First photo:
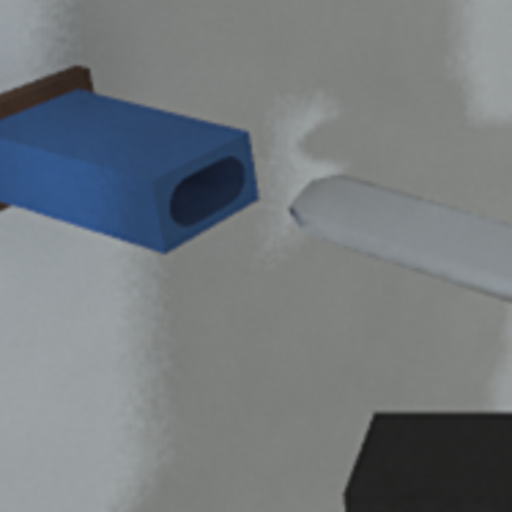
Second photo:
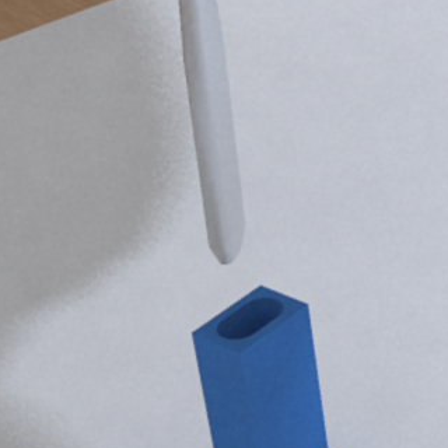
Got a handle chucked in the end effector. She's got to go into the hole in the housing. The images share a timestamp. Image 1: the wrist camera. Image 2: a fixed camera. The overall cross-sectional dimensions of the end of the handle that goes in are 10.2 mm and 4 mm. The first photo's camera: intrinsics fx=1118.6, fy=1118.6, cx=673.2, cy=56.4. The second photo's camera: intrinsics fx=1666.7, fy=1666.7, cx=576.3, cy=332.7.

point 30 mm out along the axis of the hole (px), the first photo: [373, 237]
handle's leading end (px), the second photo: [229, 255]
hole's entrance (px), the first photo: [208, 191]
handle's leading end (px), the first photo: [304, 197]
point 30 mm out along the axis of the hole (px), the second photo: [226, 169]
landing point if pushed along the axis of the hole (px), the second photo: [242, 328]
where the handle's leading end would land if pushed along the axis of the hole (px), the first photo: [224, 176]
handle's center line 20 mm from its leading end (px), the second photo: [216, 149]
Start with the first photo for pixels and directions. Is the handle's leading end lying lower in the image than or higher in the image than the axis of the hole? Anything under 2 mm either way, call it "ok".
higher
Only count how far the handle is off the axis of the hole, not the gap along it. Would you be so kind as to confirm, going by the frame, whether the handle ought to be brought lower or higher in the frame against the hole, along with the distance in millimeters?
Lower, 3 mm
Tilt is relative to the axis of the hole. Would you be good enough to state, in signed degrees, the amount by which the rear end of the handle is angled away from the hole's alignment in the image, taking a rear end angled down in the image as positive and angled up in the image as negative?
+2°
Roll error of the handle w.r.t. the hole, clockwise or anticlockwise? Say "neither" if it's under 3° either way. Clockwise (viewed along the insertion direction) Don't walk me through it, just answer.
anticlockwise
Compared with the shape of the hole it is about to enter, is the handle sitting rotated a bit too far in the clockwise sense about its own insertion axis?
No
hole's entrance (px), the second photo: [250, 318]
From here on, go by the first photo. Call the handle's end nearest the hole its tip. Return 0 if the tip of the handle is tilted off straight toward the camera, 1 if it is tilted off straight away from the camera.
1
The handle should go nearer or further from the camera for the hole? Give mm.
Nearer, 2 mm.
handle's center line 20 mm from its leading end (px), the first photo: [414, 232]
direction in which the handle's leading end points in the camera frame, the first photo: [-0.88, -0.17, 0.44]
